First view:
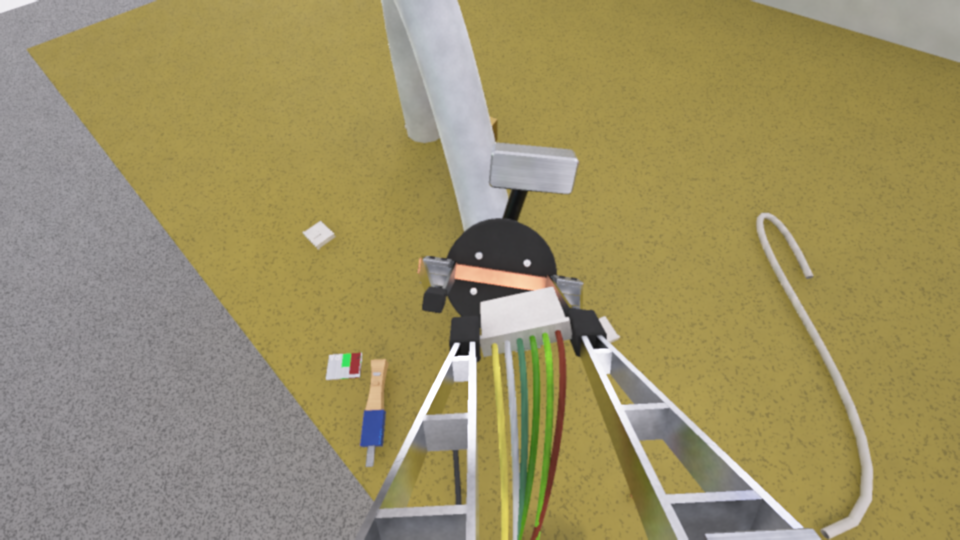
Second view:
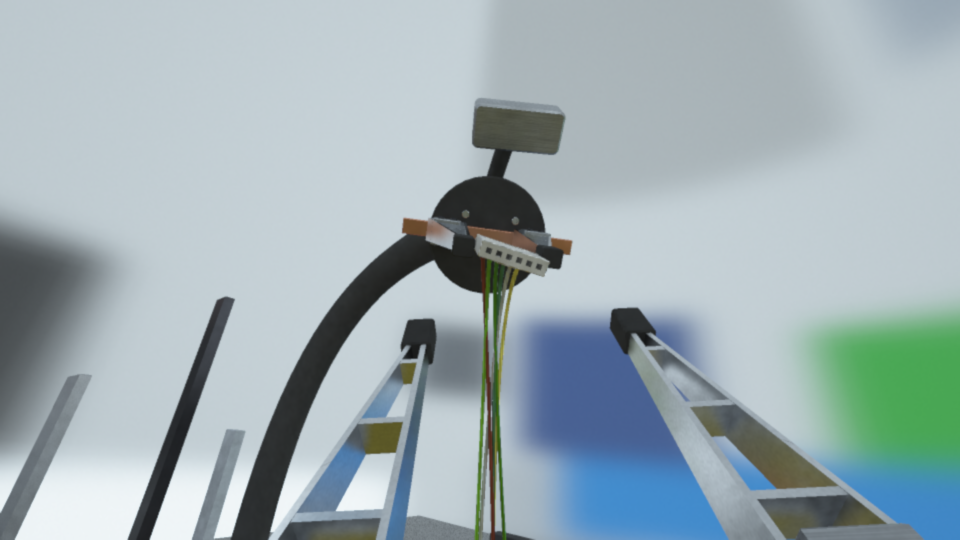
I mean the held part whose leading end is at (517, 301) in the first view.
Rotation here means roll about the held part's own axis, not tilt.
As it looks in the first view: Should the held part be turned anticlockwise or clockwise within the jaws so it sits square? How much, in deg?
Clockwise, 10.5 degrees
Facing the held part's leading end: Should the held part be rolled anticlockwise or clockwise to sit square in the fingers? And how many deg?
Anticlockwise, 10.5 degrees
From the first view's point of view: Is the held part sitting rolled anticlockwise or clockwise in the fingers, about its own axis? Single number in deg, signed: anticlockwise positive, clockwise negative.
10.5
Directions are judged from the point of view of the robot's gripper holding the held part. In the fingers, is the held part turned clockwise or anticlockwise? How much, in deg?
Anticlockwise, 10.5 degrees
